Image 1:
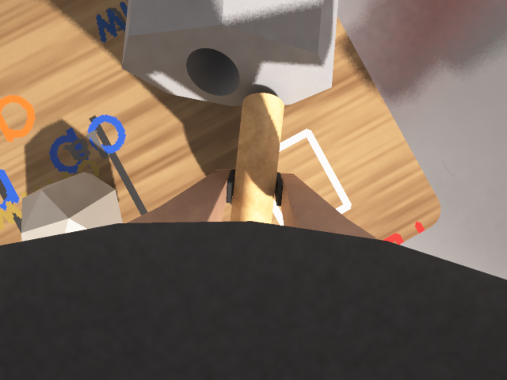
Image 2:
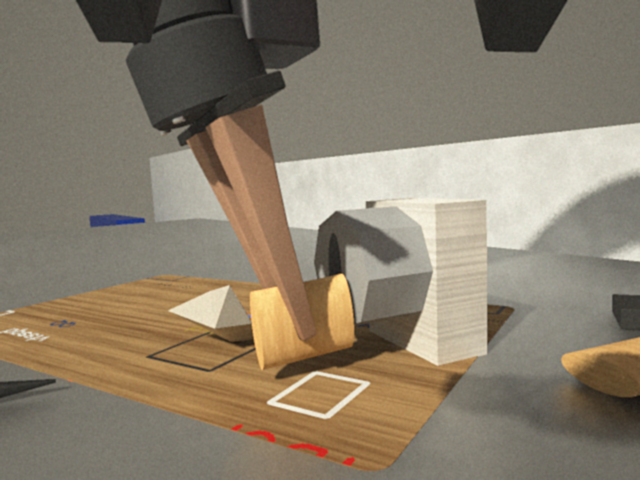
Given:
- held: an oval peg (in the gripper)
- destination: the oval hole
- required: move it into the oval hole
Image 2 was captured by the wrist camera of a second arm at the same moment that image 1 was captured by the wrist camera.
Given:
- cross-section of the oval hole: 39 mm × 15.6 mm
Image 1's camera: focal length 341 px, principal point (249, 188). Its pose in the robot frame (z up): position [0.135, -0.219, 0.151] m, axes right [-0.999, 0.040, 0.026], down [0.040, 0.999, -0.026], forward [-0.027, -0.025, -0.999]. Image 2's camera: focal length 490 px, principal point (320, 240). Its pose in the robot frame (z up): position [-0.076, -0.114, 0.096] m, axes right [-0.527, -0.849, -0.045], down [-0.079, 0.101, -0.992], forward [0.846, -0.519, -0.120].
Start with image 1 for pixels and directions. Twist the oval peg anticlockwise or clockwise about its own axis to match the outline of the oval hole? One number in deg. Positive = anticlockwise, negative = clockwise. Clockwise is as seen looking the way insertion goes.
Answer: -2

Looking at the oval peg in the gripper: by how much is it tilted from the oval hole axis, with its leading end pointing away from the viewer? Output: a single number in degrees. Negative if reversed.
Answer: -4

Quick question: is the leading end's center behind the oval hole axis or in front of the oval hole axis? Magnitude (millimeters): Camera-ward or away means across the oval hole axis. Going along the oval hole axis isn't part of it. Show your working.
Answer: Image 1: leading end at (263, 106), oval hole at (214, 76)
Image 2: leading end at (346, 310), oval hole at (334, 268)
Let g be the gap along the axis, d the offset away from image 1's camera, and s the offset to the right in image 1
s ≈ 16.8 mm
In image 1 it looks 8.0 mm out along the axis: 0.94 g + 0.33 d - 0.03 s = 8.0
In image 2 it looks 21.8 mm across the axis (down is positive): 0.97 d + 0.22 s = 21.8
Solving: g = 2.5 mm, d = 18.7 mm
=> 18.7 mm behind
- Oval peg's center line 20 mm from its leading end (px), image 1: (257, 162)
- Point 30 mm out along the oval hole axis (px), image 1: (205, 175)
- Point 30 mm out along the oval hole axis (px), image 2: (282, 275)
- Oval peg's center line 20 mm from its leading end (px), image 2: (310, 318)
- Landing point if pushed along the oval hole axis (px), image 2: (350, 309)
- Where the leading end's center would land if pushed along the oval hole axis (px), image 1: (263, 99)

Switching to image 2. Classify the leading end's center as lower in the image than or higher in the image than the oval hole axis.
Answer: Lower

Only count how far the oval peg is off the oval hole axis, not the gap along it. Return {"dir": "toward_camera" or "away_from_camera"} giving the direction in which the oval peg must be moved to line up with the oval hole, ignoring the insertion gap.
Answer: {"dir": "away_from_camera"}

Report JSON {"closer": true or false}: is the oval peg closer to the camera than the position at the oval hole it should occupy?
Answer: {"closer": true}
